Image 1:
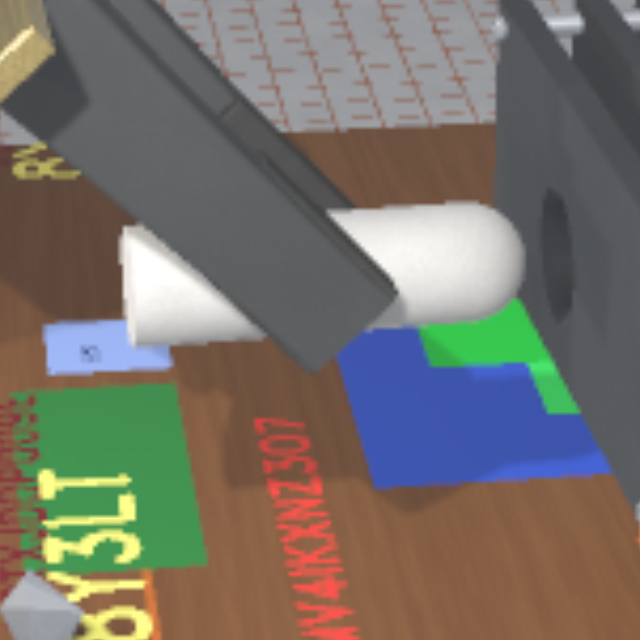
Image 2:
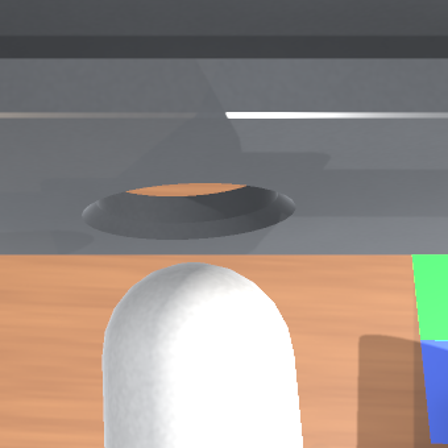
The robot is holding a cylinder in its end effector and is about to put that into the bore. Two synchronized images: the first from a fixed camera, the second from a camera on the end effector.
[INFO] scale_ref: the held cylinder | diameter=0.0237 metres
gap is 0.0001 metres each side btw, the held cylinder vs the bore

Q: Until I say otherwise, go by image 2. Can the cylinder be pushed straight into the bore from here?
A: Yes. It's lined up and straight, so guide it straight in.
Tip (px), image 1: (523, 258)
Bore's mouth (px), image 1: (556, 255)
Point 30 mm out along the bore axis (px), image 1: (409, 266)
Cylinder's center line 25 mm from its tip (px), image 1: (400, 267)
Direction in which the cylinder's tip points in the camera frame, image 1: [0.98, -0.07, 0.18]
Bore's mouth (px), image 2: (186, 214)
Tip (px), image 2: (190, 266)
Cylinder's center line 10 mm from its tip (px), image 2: (195, 344)
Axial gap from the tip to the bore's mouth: 7.0 mm
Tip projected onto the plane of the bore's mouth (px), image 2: (187, 214)
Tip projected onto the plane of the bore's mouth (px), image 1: (557, 255)
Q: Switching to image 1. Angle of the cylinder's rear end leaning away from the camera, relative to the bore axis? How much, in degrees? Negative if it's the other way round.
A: 0
